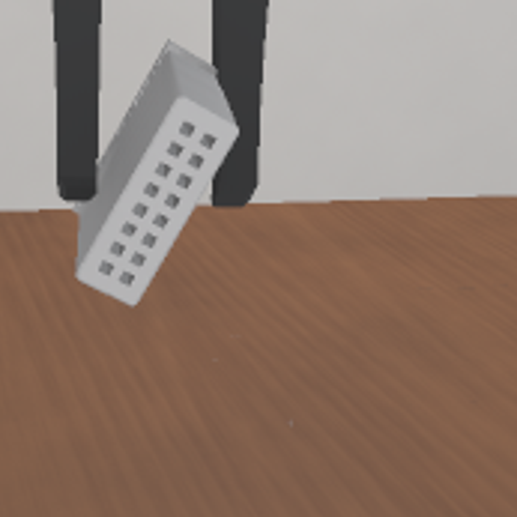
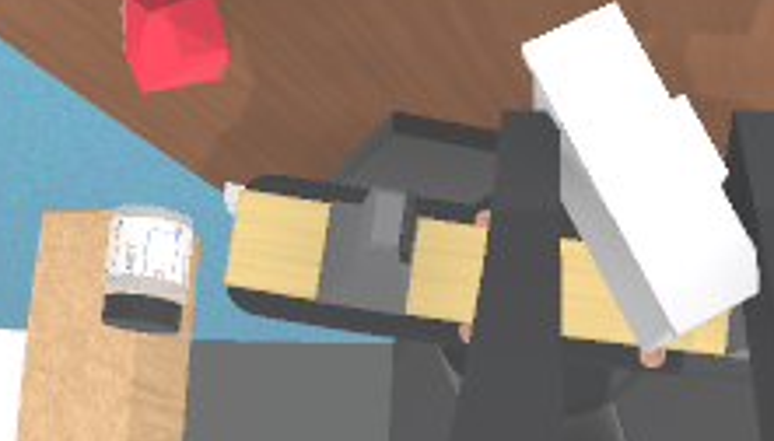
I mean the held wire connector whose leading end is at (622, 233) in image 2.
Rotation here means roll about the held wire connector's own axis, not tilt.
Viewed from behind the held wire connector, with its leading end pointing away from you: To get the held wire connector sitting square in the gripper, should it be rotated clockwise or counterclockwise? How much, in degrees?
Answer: Clockwise, 27 deg
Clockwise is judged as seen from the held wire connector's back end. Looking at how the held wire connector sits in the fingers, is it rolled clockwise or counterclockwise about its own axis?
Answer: Counterclockwise
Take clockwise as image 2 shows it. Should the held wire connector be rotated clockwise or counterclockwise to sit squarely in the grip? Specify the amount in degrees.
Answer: Clockwise, 27 deg
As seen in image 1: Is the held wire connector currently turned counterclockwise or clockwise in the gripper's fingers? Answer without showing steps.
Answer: Clockwise
